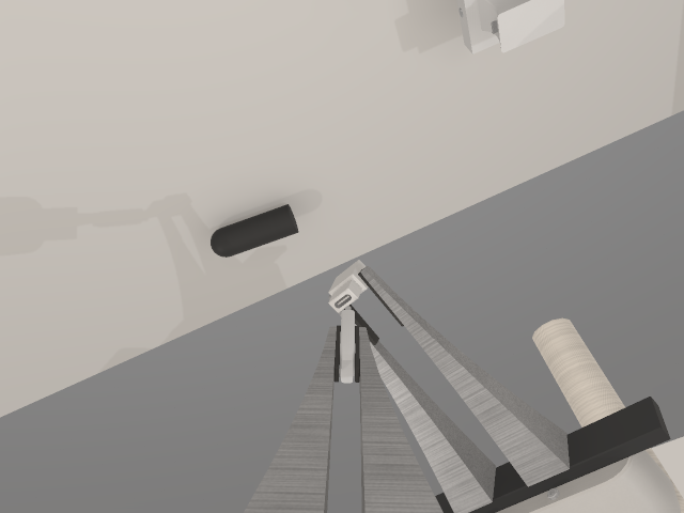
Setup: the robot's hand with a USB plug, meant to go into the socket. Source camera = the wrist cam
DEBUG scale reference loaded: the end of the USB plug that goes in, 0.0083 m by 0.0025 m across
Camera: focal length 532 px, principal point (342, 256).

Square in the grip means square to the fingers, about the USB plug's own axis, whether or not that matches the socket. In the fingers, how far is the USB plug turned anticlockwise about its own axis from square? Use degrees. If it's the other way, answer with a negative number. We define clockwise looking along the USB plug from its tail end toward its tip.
0

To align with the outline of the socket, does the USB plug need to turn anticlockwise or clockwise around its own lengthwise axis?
Clockwise

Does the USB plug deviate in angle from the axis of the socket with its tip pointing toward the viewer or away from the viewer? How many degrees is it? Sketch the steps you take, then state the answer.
Tip at (348, 314)
30 mm back along its center line: (347, 352)
If it were straight, that would be at (330, 358)
The difference has a component of 11.4 px toward the viewer
At about 2.24 px/mm, that's 11.4 / 2.24 = 5.1 mm
Its tail end leans asin(5.1 / 30) = 10° that way, so its tip points away from the viewer
Answer: 10° away

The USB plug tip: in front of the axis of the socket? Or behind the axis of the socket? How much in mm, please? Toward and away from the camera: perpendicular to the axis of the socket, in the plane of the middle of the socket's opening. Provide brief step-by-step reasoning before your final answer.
Tip at (348, 314), socket at (342, 301)
Gap along the axis ≈ 4.2 mm
Pushed straight in, it lands at (350, 309)
Its miss has a component of 4.6 px away from the viewer
Scale that way ≈ 2.03 px/mm
Offset = 4.6 / 2.03 = 2.3 mm
Answer: 2.3 mm behind
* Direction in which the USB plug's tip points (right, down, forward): [0.02, -0.34, 0.94]
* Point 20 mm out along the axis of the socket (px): (331, 327)
